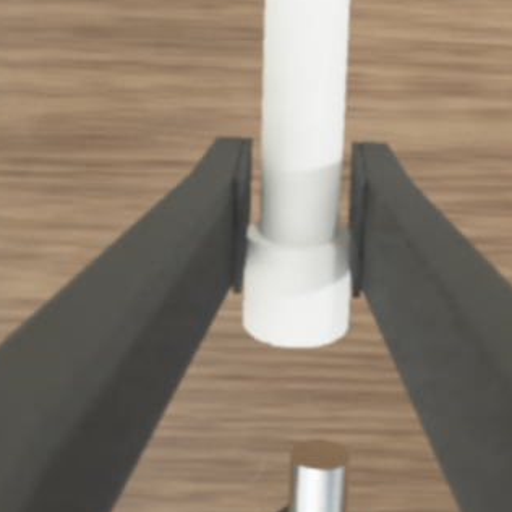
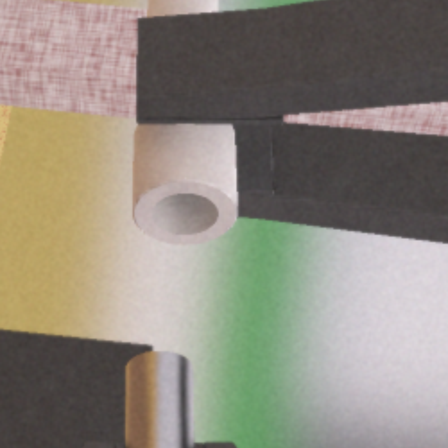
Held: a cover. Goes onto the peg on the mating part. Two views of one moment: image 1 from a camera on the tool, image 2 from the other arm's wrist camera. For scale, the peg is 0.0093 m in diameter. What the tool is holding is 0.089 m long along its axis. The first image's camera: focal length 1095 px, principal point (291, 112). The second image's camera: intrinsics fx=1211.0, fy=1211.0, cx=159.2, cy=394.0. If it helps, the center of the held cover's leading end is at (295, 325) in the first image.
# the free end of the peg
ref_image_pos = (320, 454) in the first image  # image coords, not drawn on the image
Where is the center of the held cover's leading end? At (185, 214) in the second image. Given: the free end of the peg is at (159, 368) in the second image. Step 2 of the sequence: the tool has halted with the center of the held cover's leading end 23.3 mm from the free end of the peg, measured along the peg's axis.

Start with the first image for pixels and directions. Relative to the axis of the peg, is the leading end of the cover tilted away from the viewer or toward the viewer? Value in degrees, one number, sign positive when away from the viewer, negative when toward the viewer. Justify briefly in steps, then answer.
If it were straight, the cover would be seen about 66° from end-on
It's seen about 65° from end-on
Its back end leans 66 - 65 = 1° toward the viewer, so its leading end points away from the viewer
So: 1
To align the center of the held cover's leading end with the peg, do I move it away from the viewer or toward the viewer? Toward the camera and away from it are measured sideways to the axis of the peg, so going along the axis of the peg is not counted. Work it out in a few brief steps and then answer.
The first image: leading end at (295, 325), peg at (320, 454)
The second image: leading end at (185, 214), peg at (159, 368)
Let g be the gap along the axis, d the offset away from the first image's camera, and s the offset to the right in the first image
s ≈ -4.5 mm
In the first image it looks 18.0 mm out along the axis: 0.86 g + 0.51 d + 0.01 s = 18.0
In the second image it looks 3.7 mm across the axis (right is positive): -1.0 d + 0.01 s = 3.7
Solving: g = 23.2 mm, d = -3.7 mm
So: away
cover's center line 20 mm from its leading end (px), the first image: (300, 195)
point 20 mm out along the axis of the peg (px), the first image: (325, 335)
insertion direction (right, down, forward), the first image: [-0.03, 0.97, 0.23]
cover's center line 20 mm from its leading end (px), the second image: (183, 110)
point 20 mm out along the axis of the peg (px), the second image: (159, 251)
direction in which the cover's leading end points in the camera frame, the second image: [0.00, 0.87, -0.49]
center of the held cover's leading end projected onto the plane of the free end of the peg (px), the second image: (186, 351)
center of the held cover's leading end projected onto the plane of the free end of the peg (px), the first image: (290, 466)
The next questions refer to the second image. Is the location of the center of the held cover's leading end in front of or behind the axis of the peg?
in front
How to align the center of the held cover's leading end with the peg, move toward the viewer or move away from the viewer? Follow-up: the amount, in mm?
4.5 mm away
